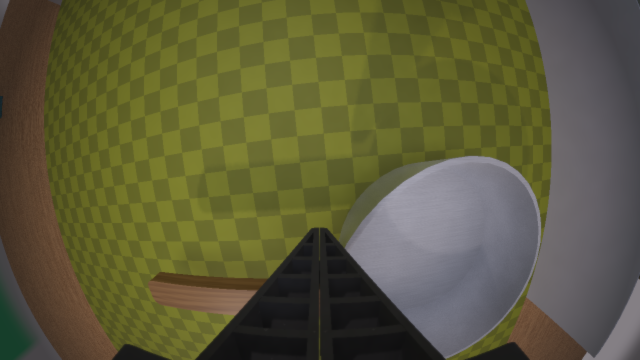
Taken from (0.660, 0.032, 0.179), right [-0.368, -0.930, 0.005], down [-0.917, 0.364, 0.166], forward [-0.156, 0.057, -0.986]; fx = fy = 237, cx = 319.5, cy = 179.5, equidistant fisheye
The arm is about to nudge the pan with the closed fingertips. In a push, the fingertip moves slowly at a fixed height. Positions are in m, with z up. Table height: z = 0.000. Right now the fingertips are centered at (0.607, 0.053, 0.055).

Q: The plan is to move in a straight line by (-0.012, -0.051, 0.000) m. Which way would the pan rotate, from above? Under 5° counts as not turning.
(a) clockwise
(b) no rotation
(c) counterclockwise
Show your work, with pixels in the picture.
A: The push goes from (319, 242) to (407, 227).
In the picture, it goes mostly right.
The center of mass is at (423, 259). Projected to the push's height, it's at (440, 278).
The push's line passes above the center of mass.
Pushing right, above the center of mass, turns it clockwise.
Answer: a
